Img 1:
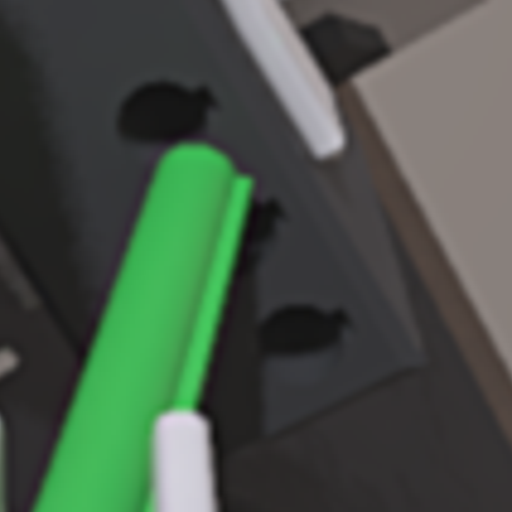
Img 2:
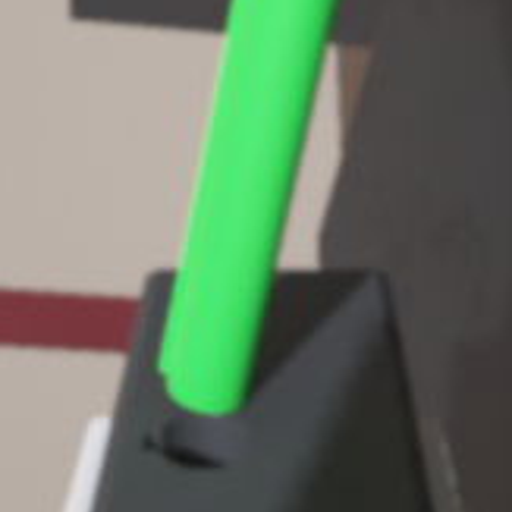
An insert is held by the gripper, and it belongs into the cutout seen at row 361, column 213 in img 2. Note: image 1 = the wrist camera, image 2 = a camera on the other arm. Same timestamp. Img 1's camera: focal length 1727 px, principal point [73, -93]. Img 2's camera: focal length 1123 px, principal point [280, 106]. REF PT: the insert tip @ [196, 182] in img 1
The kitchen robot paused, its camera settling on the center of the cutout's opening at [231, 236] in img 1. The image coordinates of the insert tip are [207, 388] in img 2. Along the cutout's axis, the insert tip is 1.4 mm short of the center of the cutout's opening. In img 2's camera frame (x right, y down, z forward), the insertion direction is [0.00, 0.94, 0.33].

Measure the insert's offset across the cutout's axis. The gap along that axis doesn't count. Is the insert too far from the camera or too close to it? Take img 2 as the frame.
Too close to the camera, by 7.0 mm.
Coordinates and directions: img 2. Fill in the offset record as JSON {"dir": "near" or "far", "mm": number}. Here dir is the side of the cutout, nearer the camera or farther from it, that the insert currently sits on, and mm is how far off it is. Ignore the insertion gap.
{"dir": "near", "mm": 7.0}
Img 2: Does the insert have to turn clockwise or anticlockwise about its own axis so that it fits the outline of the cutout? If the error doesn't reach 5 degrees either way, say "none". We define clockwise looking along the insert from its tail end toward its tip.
Anticlockwise
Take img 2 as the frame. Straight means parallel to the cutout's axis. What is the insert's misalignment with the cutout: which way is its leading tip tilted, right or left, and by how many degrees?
Left, 12 degrees
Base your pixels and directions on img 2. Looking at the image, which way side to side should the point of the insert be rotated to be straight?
Right
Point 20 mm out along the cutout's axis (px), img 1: [241, 336]
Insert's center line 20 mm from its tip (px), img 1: [160, 298]
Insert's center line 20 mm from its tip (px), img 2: [247, 204]
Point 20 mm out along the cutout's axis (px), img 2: [209, 184]
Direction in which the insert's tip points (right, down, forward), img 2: [-0.21, 0.93, 0.31]
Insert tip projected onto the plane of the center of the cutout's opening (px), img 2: [207, 400]
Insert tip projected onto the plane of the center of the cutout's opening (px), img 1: [196, 176]
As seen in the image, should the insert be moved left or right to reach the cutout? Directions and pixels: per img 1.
Right
